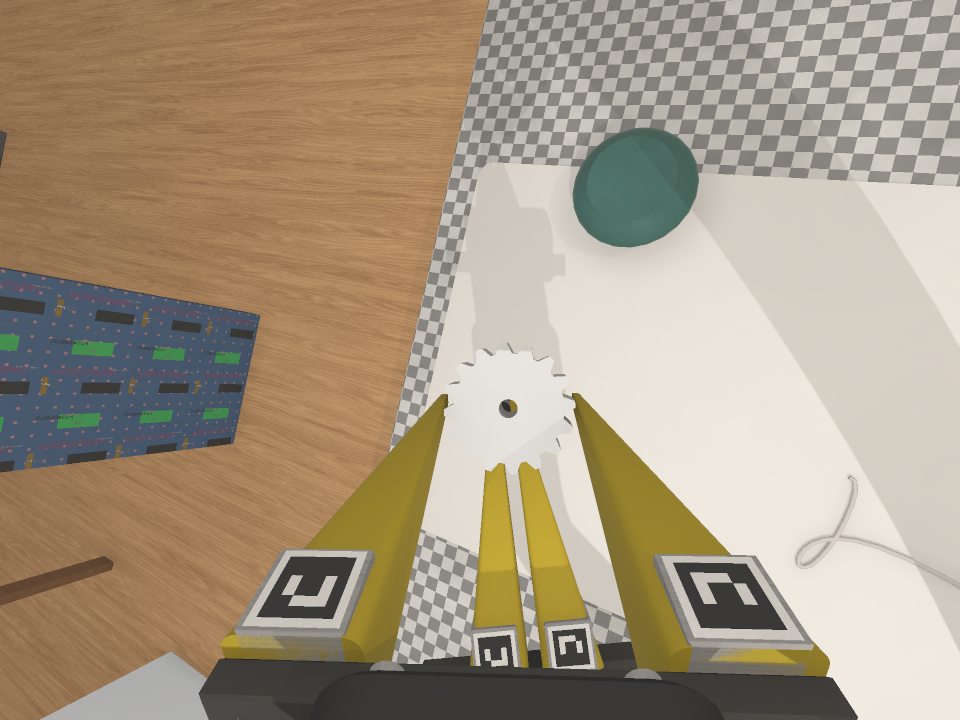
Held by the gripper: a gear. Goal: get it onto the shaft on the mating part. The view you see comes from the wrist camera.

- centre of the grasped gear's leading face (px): (510, 403)
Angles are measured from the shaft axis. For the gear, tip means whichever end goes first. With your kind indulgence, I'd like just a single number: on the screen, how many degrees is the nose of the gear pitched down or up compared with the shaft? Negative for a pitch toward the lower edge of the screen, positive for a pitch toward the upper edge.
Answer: +5°
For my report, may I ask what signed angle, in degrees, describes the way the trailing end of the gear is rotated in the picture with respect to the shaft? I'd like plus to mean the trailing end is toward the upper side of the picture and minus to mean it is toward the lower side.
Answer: -5°
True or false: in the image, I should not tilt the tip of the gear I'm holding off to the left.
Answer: False
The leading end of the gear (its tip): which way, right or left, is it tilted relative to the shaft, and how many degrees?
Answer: Right, 3°
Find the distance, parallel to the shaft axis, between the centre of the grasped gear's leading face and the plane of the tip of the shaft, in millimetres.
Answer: Hard to tell when looking along the axis: roughly 0 to 10 mm. A side view would help.
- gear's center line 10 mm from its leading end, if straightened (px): (510, 404)
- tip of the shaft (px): (503, 408)
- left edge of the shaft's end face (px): (496, 408)
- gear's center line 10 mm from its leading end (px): (508, 407)
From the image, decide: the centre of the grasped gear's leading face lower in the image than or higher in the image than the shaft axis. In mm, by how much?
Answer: higher, 2.0 mm
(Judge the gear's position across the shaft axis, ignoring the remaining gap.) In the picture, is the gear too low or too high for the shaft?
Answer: It's too high in the picture.
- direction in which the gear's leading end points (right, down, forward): [0.12, -0.02, 0.99]
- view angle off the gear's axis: 8°
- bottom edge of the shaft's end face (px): (503, 415)
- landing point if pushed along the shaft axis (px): (510, 403)
